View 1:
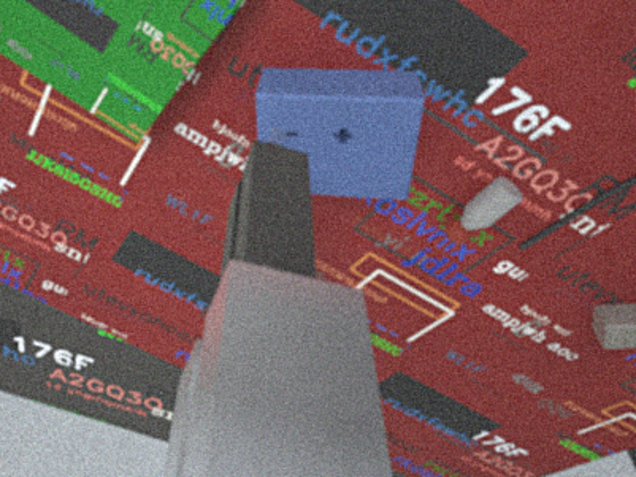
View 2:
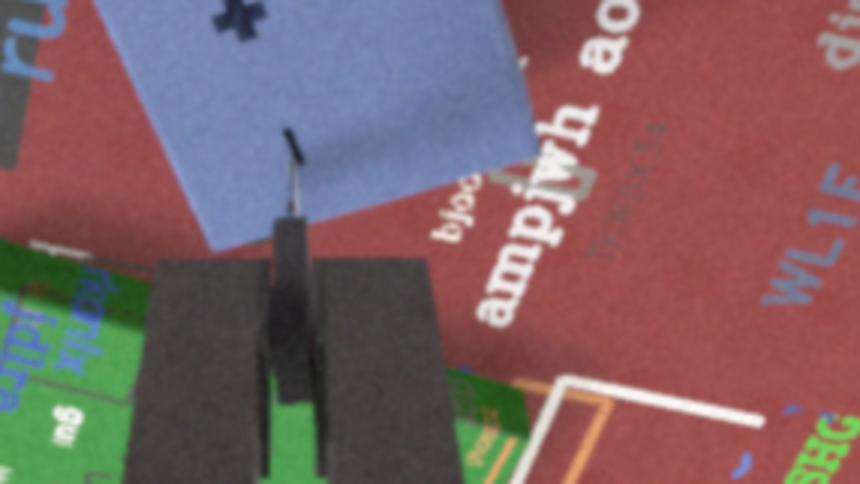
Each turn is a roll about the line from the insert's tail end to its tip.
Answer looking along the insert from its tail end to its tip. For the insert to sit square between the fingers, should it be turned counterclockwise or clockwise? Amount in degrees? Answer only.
5.1° clockwise
